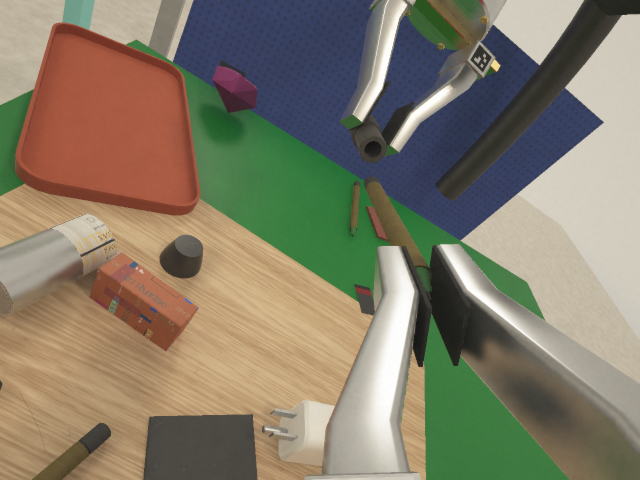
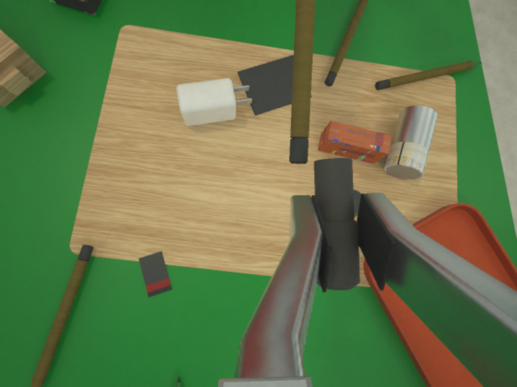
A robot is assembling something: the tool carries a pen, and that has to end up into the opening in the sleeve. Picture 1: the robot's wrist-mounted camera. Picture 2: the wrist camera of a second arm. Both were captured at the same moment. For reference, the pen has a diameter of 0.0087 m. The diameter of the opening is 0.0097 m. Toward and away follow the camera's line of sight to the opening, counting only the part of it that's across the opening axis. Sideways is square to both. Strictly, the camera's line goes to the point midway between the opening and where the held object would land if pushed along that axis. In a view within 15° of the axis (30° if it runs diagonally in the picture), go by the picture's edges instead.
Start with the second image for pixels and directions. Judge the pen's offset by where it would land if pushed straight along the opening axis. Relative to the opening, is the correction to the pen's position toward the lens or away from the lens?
Toward the lens

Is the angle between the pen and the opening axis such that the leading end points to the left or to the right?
Left

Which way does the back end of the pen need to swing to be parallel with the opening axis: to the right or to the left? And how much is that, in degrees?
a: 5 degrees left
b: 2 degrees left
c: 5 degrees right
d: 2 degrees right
a

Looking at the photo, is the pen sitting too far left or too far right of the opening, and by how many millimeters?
Too far left, 15.1 mm

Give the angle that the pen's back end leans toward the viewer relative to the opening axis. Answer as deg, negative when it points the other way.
4

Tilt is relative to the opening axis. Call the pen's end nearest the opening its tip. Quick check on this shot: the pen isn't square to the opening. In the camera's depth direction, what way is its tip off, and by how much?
Away from the camera, 4°
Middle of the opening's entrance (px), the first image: (373, 149)
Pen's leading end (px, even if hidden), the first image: (371, 183)
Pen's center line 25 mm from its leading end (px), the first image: (377, 196)
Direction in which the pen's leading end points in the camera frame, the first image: [-0.02, -0.42, 0.91]
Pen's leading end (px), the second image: (298, 163)
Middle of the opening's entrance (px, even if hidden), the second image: (332, 160)
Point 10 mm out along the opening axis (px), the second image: (332, 136)
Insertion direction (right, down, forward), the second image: [0.03, 1.00, 0.00]
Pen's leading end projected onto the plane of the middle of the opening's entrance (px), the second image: (298, 164)
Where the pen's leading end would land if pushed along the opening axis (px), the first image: (370, 182)
